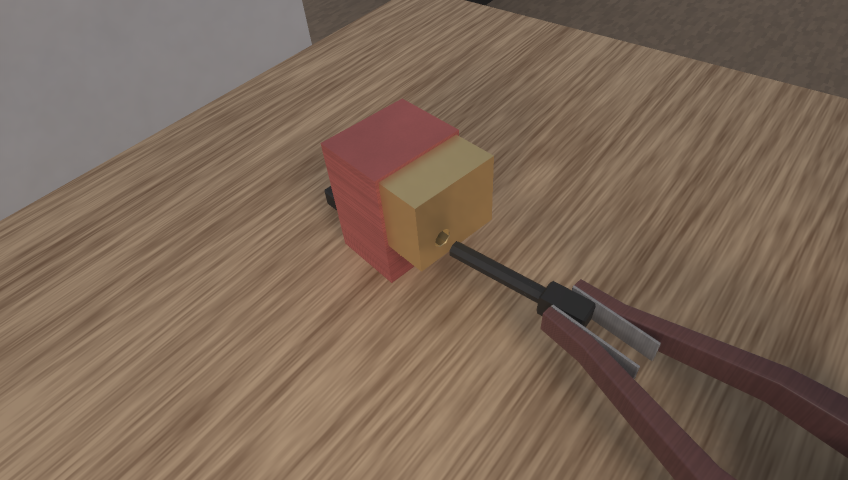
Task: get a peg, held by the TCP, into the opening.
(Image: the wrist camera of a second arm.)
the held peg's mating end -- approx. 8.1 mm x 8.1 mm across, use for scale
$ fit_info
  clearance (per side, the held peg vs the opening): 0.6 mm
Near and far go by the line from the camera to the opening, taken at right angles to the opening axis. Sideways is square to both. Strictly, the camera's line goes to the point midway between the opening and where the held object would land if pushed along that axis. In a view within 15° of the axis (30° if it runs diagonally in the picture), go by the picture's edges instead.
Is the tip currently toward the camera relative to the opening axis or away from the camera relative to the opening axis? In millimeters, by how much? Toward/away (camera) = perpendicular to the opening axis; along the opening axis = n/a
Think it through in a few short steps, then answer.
Tip at (453, 248), opening at (442, 238)
Gap along the axis ≈ 5.2 mm
Pushed straight in, it lands at (446, 243)
Its miss has a component of 6.4 px away from the camera
Scale that way ≈ 1.0 px/mm
Offset = 6.4 / 1.0 = 6.4 mm
Final answer: away, 6.4 mm
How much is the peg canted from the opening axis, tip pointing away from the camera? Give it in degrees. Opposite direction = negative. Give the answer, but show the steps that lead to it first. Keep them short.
If it were straight, the peg would be seen about 61° from end-on
It's seen about 68° from end-on
Its rear end leans 68 - 61 = 7° away from the camera, so its tip points toward the camera
Final answer: -7
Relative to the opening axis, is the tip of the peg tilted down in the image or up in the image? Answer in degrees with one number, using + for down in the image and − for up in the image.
7
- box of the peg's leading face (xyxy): [449, 241, 458, 255]
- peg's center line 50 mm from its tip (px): (540, 294)
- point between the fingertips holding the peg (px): (560, 303)
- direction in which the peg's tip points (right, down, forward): [-0.79, -0.43, 0.44]
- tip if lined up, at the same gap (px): (449, 243)
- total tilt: 10°
